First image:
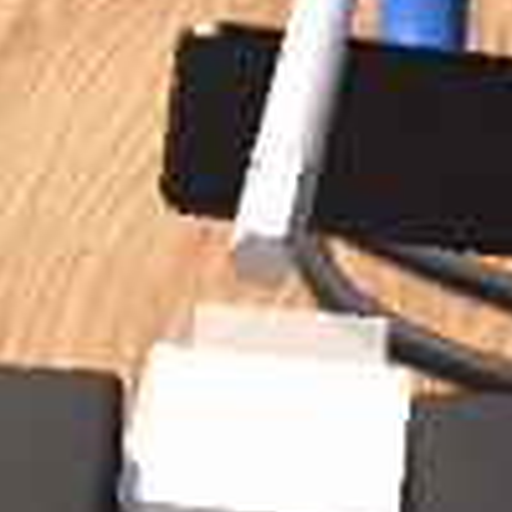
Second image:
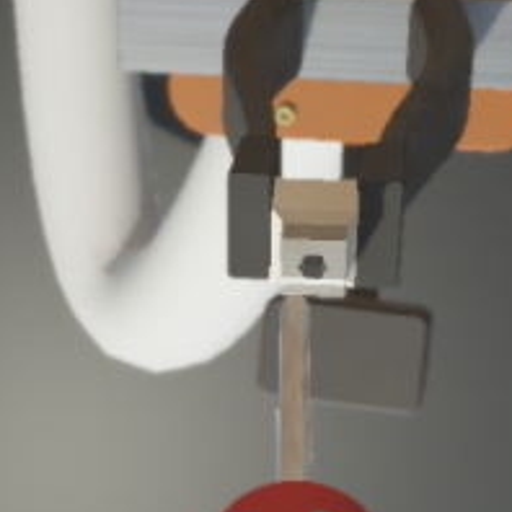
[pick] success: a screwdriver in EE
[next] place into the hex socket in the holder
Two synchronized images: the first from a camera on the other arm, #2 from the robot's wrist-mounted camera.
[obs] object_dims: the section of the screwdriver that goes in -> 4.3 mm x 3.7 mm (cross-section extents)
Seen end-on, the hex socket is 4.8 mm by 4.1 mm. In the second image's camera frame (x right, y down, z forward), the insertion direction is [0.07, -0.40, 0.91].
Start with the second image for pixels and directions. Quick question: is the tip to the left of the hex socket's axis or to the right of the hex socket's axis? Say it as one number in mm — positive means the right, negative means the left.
-2.6
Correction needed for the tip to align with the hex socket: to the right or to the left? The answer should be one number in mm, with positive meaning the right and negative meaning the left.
2.6
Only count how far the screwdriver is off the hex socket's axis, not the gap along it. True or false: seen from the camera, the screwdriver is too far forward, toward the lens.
False
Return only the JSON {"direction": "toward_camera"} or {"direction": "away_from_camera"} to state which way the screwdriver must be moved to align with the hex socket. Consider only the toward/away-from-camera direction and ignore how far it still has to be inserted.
{"direction": "toward_camera"}
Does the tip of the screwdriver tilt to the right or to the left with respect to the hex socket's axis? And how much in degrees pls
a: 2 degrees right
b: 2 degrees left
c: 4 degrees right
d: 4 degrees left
b
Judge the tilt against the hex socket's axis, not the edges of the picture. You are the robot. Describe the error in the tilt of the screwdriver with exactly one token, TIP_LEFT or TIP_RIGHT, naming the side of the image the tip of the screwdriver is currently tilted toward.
TIP_LEFT
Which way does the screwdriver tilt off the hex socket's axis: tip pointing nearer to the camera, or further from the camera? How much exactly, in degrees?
nearer, 1 degree
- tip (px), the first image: (262, 261)
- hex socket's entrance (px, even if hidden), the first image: (288, 384)
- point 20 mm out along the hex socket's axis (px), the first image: (316, 214)
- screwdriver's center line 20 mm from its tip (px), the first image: (300, 106)
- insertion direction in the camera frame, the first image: [-0.13, 0.33, -0.94]
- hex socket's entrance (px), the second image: (313, 267)
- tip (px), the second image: (294, 304)
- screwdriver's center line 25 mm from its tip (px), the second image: (294, 387)
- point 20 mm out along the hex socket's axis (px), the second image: (310, 322)
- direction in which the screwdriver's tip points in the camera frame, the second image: [0.04, -0.43, 0.90]
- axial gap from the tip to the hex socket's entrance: 10.9 mm
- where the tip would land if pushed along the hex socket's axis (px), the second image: (296, 275)
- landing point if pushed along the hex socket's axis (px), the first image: (243, 357)
